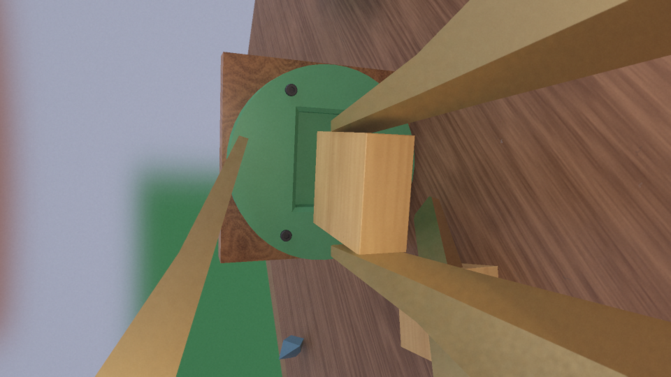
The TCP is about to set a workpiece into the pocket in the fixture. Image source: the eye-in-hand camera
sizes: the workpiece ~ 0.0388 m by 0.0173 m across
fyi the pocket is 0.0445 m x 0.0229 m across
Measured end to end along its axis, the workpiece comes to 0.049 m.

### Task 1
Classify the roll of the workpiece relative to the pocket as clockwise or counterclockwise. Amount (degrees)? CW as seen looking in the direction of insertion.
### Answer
0.0°

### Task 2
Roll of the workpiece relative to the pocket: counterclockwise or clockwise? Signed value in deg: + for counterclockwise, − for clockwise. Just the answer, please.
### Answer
0.0

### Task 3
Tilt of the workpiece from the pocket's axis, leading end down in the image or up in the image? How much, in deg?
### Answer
down, 0.1°

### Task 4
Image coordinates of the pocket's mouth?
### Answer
(321, 160)

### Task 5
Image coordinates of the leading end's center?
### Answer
(334, 177)

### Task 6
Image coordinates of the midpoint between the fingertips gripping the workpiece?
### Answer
(349, 188)

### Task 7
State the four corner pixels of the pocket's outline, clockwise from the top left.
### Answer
(299, 111), (347, 114), (342, 207), (296, 207)

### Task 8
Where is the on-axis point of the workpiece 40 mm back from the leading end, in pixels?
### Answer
(375, 191)

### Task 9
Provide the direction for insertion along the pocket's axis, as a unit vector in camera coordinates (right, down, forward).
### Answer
[-0.35, -0.14, 0.93]

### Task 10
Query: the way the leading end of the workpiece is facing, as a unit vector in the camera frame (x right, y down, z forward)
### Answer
[-0.35, -0.14, 0.93]

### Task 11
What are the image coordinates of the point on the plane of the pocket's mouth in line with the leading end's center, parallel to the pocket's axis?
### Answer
(321, 173)

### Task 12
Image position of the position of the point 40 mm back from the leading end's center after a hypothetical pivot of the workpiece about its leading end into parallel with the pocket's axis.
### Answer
(375, 191)

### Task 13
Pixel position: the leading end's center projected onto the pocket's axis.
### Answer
(334, 164)
